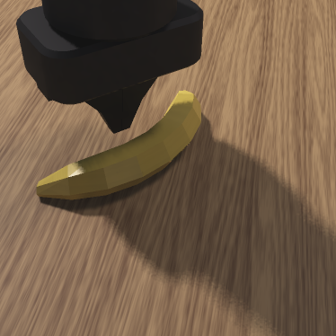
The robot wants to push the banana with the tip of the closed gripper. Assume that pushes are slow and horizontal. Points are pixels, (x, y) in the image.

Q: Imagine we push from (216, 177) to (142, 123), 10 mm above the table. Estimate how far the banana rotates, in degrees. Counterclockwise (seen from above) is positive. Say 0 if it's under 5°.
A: 35

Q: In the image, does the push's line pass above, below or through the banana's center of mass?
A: Above it
